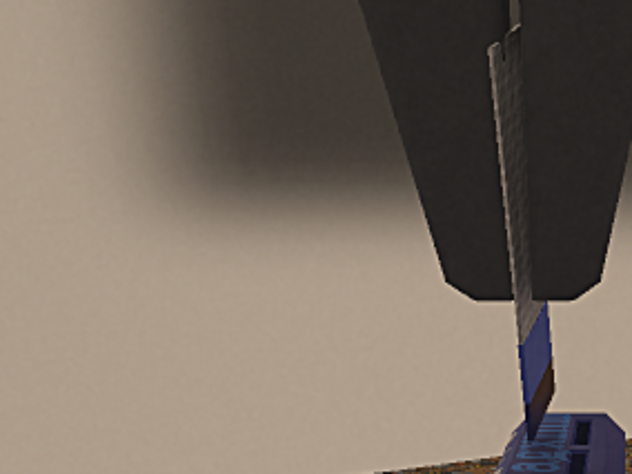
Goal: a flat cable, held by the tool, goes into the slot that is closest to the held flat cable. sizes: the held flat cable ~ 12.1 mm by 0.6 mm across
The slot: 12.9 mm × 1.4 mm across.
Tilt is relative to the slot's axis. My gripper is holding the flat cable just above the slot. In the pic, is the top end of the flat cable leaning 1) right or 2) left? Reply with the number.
2
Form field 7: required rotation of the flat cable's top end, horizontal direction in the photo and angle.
Right, 3°
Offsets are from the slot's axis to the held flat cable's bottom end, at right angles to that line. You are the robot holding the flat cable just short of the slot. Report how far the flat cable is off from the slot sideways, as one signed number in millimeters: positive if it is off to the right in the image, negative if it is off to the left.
-4.2 mm
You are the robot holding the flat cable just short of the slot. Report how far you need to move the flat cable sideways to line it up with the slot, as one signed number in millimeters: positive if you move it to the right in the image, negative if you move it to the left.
+4.2 mm
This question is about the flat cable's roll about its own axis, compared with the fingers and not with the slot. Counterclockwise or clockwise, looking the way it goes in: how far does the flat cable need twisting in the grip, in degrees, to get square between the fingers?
counterclockwise, 8 degrees
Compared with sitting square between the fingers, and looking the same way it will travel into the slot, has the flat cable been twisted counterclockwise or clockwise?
clockwise
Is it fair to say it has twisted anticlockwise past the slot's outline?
No
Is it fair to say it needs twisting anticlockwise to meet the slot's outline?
Yes
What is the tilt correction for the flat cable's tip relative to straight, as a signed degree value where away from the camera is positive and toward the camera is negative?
-15°
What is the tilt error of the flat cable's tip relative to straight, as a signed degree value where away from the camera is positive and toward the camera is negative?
+15°
